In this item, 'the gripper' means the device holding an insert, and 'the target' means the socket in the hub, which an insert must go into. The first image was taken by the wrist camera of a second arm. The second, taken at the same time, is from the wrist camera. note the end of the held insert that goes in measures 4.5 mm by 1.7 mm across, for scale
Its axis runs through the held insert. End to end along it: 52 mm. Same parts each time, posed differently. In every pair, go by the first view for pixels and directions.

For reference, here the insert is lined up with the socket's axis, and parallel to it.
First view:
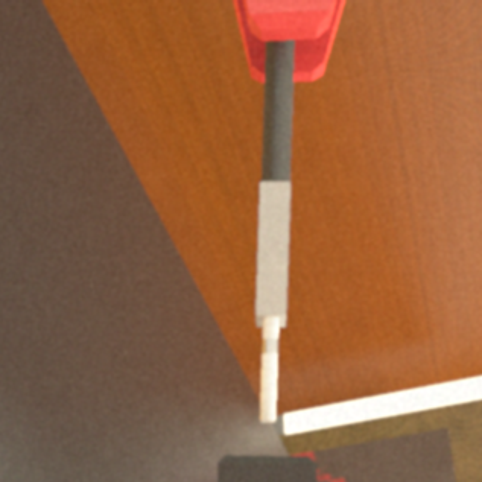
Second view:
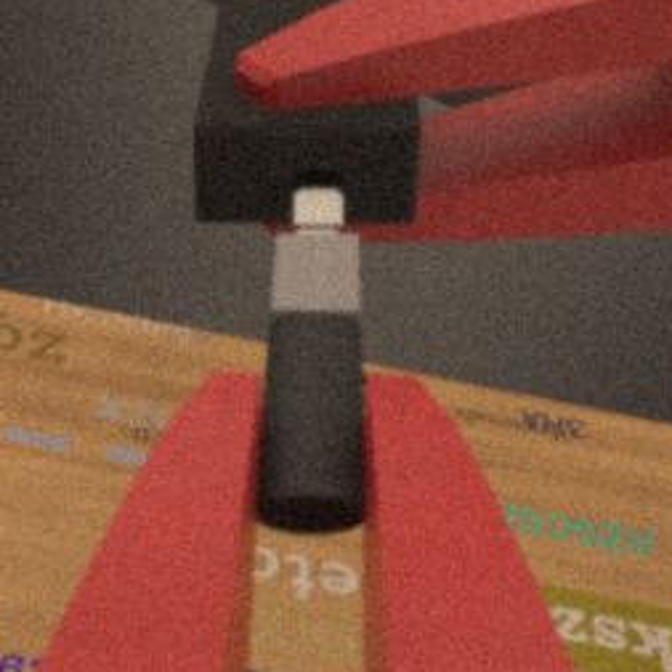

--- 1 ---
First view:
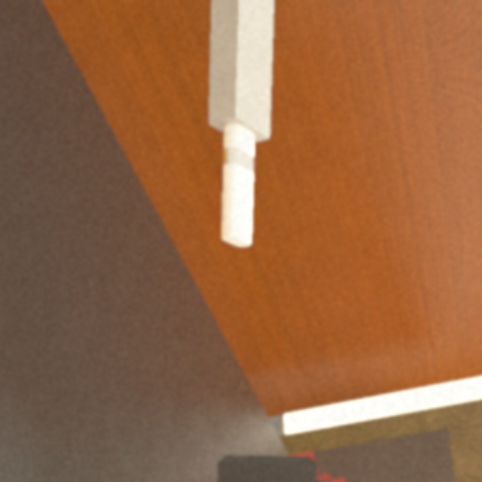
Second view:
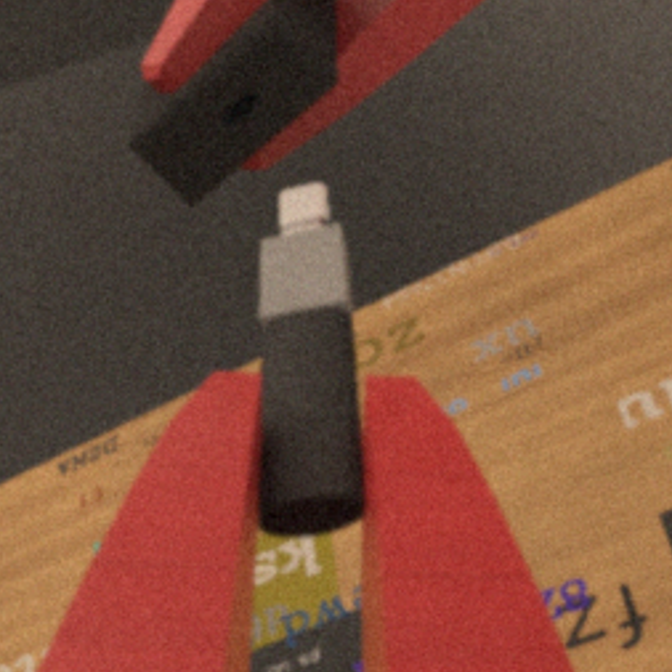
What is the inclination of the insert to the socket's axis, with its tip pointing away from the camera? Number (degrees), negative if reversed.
+2
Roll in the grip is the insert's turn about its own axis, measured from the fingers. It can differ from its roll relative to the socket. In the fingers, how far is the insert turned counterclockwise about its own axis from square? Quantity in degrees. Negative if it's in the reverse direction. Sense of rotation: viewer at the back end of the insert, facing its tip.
+13
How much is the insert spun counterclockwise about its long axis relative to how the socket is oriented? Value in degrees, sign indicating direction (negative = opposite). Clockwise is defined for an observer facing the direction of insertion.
-29
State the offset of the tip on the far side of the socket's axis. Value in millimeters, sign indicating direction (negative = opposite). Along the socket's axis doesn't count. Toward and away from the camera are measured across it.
-5.8
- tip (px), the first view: (236, 241)
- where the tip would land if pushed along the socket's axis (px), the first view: (230, 455)

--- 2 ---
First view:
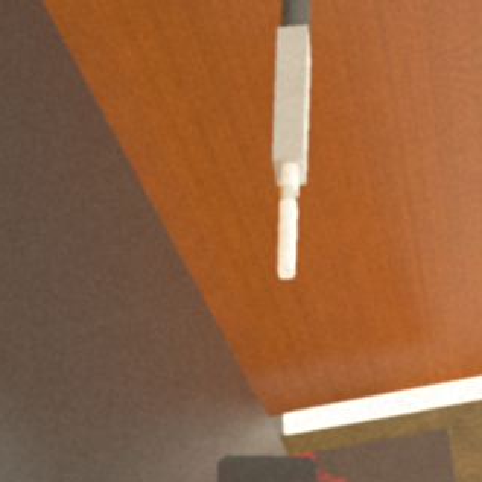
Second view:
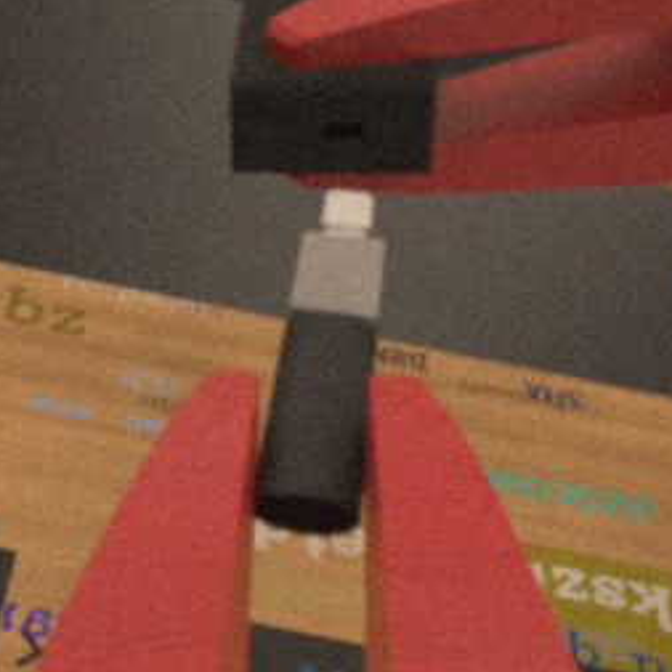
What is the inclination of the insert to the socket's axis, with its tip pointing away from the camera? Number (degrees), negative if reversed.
-4
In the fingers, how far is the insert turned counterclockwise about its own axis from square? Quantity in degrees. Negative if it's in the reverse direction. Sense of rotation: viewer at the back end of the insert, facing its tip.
-5
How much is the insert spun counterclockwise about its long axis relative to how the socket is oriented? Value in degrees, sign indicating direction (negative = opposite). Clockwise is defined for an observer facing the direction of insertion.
-5
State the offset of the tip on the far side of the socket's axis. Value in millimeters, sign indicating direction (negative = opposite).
-0.4
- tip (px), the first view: (285, 272)
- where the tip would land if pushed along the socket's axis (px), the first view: (279, 458)

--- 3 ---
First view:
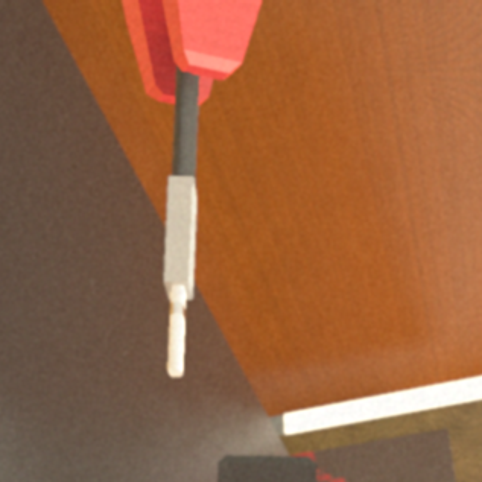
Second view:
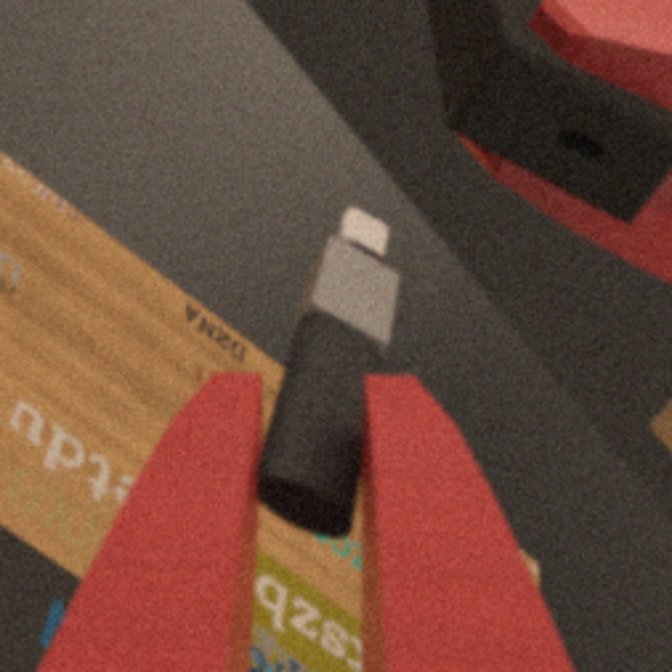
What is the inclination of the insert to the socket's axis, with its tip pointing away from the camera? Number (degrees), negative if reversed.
-7
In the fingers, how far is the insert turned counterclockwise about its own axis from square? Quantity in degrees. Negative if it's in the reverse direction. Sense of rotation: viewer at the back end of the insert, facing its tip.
-28
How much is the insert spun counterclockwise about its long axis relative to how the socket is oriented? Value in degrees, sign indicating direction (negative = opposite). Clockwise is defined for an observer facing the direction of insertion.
+1
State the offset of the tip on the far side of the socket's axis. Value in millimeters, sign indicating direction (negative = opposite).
+18.0
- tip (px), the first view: (175, 372)
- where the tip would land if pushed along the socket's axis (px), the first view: (172, 461)
